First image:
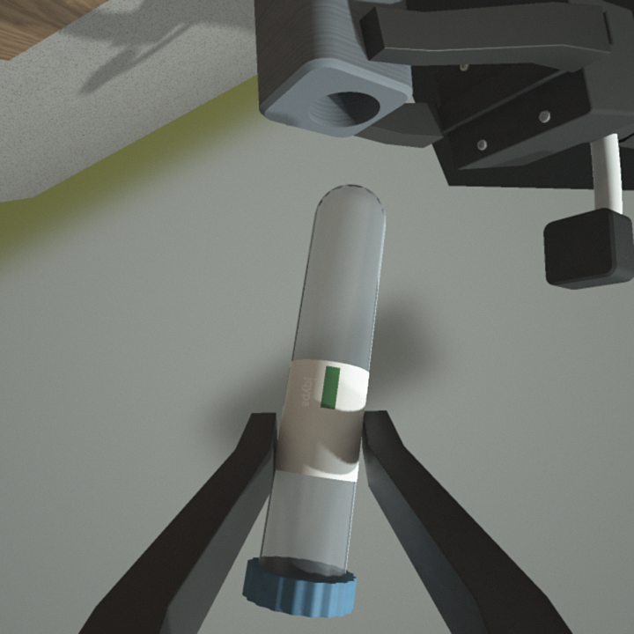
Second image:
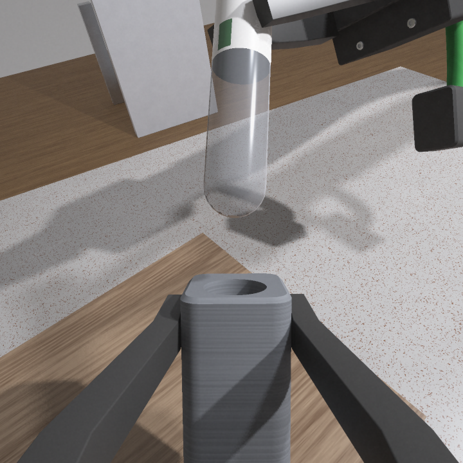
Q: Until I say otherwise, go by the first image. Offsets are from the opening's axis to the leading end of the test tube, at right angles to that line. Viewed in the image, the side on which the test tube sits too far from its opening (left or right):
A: Right
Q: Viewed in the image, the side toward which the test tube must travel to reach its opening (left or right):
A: Left
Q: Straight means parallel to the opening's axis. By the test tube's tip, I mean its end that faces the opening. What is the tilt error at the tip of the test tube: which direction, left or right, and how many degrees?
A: Right, 10°
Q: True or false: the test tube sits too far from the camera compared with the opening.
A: True
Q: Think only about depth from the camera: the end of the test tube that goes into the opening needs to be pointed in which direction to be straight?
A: Toward the camera
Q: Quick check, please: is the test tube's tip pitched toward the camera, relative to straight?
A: No
